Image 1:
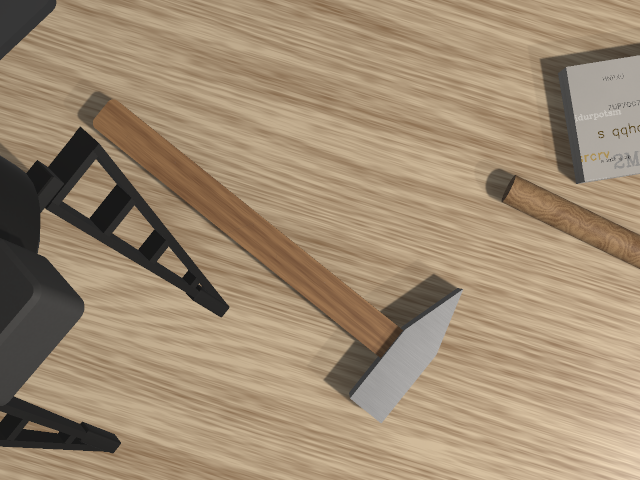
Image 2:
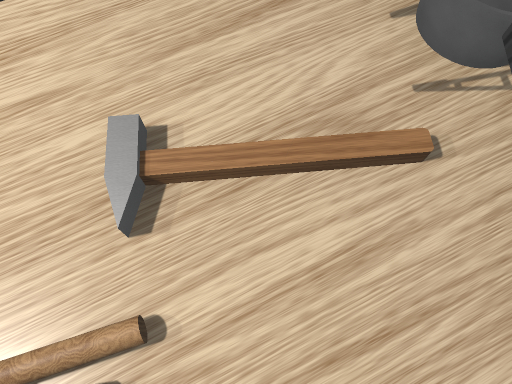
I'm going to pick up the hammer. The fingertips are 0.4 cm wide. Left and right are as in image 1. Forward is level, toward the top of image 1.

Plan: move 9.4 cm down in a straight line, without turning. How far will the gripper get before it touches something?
All the way
